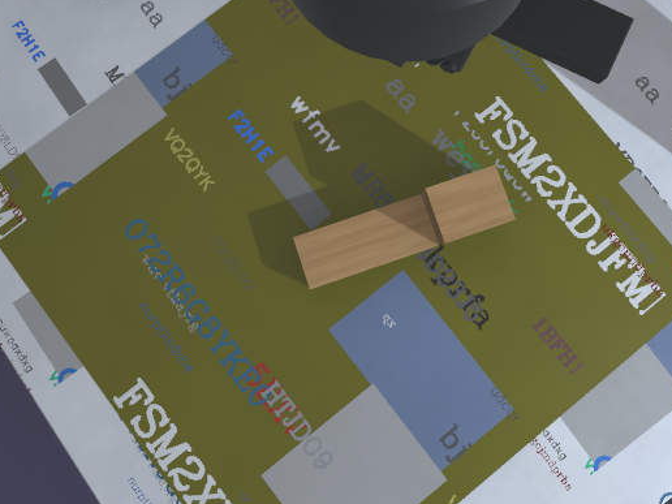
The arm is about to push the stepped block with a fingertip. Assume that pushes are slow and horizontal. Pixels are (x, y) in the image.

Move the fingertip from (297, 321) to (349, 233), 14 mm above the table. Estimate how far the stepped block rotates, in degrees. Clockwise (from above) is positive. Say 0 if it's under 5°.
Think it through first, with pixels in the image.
In the image, it goes mostly up.
The center of mass is at (421, 222).
The push's line passes left of the center of mass.
Pushing up, left of the center of mass, turns it clockwise.
Answer: 20
